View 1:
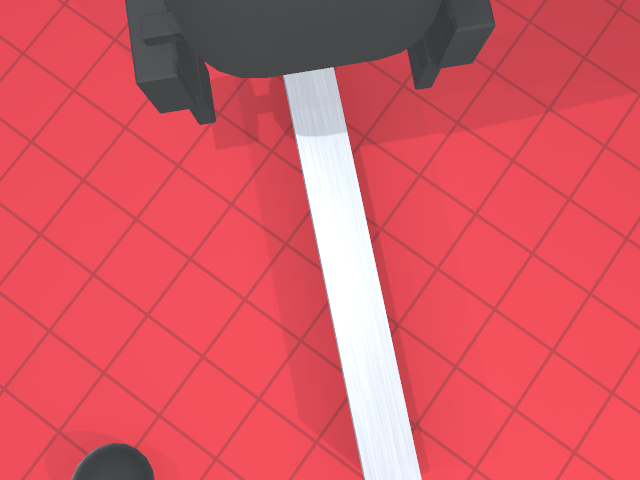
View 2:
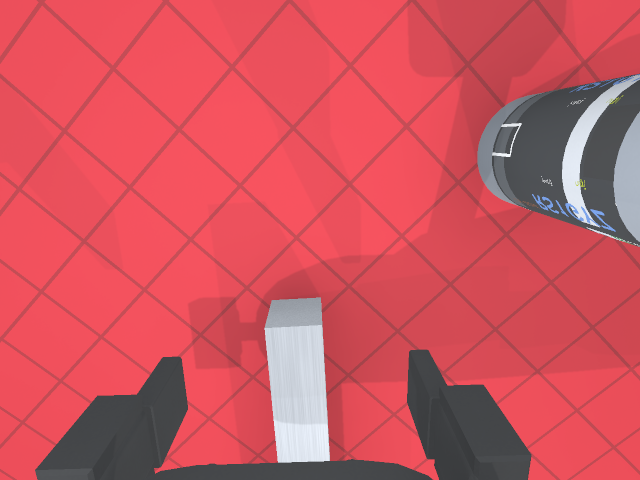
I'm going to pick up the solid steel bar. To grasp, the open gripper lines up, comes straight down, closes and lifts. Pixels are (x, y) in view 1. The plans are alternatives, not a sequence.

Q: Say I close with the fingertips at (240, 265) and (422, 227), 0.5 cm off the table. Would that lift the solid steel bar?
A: Yes

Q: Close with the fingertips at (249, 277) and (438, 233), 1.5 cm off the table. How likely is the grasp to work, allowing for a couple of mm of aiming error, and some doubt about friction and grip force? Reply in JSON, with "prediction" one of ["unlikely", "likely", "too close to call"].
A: {"prediction": "likely"}

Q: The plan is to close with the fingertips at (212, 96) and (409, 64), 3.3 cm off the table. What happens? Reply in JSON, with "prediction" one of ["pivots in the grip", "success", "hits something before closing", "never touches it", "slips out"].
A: {"prediction": "never touches it"}

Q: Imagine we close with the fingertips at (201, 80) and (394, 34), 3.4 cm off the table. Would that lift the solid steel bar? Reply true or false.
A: false

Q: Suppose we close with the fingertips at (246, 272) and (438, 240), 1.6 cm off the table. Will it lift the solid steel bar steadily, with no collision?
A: Yes

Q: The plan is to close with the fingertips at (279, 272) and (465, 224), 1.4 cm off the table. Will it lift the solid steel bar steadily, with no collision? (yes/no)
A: yes

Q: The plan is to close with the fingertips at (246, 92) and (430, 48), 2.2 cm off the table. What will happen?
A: It swings in the fingers, since they grip too far from its center of mass.

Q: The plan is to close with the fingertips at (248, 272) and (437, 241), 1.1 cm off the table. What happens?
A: It's held firmly, and lifts cleanly.

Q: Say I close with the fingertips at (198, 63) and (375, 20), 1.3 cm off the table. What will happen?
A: It swings in the fingers, since they grip too far from its center of mass.
